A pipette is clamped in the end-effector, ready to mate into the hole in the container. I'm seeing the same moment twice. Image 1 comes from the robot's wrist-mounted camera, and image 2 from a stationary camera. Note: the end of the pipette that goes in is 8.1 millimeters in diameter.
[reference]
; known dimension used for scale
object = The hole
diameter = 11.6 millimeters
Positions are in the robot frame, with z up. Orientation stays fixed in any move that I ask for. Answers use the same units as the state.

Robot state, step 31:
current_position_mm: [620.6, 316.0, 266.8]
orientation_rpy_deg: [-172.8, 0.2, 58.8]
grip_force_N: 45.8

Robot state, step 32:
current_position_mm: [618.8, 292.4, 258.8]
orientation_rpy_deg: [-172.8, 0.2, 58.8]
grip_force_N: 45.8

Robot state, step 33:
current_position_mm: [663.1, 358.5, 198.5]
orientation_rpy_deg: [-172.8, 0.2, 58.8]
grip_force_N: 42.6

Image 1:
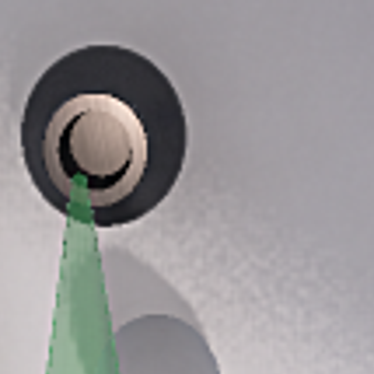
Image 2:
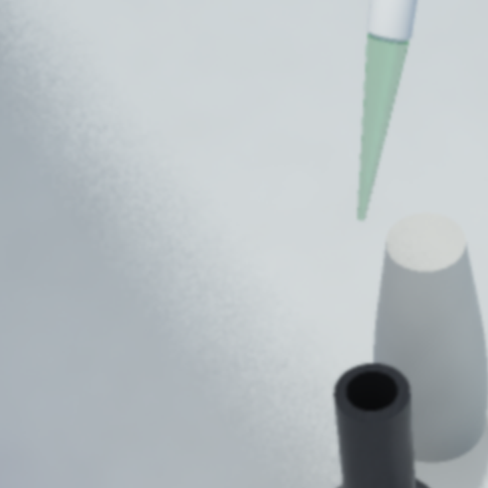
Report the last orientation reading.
[-172.8, 0.2, 58.8]
